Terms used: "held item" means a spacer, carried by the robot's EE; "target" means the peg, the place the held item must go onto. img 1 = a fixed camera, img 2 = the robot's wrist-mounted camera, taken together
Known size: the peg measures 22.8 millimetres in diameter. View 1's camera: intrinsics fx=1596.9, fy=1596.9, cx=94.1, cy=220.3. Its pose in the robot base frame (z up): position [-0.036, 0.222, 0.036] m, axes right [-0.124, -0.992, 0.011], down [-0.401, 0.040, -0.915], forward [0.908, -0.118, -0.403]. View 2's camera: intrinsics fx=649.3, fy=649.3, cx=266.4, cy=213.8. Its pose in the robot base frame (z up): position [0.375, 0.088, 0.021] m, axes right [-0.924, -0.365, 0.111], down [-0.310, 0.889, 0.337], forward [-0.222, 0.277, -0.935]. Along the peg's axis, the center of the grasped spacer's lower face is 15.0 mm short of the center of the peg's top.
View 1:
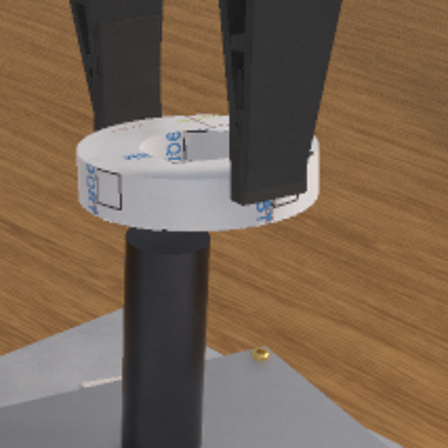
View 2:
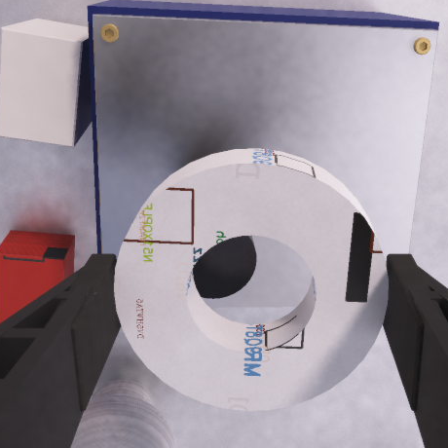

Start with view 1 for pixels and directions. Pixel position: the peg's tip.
(167, 236)
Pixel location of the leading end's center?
(197, 194)
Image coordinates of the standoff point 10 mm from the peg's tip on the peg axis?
(168, 201)
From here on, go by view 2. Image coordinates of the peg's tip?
(214, 260)
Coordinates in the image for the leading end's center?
(252, 271)
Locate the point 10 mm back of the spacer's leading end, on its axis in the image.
(251, 289)
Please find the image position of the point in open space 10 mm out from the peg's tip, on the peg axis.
(215, 276)
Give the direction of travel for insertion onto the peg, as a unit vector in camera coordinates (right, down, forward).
[-0.11, -0.34, 0.93]
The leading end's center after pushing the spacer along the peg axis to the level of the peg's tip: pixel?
(247, 247)
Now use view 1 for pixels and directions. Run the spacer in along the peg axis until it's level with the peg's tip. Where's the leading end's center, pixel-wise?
(195, 246)
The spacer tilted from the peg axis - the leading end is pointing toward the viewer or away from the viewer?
toward
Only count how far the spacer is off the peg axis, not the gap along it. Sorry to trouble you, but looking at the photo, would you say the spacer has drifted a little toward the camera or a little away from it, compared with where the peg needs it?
toward
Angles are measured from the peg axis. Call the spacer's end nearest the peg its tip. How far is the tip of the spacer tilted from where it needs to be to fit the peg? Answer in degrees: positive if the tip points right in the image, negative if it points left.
+3°
